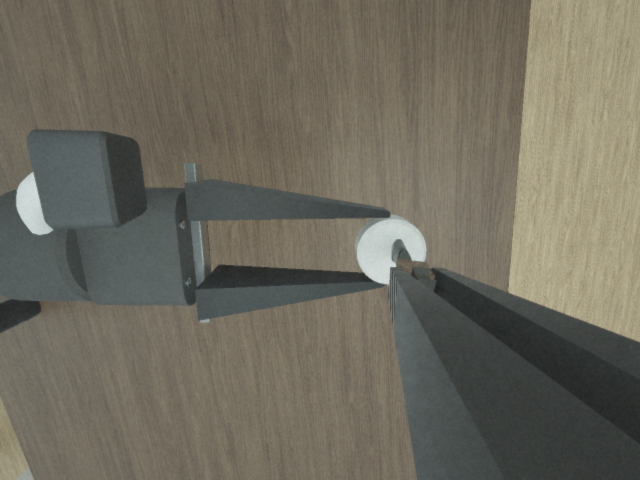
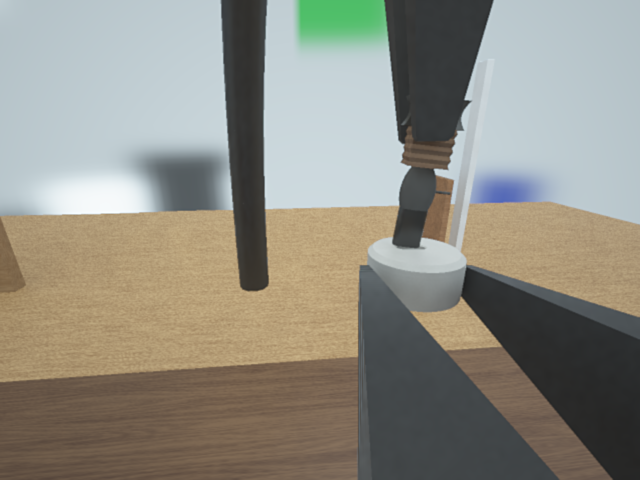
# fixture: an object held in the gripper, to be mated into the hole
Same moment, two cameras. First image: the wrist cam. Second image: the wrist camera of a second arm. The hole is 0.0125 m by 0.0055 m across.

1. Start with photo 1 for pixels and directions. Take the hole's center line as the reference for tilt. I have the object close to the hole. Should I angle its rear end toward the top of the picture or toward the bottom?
Top

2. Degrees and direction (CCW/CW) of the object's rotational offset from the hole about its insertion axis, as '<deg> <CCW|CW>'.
4.1 CW

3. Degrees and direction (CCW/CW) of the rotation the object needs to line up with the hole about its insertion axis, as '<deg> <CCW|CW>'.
4.1 CCW

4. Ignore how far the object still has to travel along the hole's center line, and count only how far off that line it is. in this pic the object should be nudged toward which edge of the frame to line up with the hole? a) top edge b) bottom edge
b

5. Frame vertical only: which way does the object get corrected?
Toward the bottom

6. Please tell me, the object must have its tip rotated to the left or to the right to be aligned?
To the left.

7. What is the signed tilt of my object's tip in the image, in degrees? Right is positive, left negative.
2.4°

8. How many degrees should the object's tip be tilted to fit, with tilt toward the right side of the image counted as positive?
-2.4°
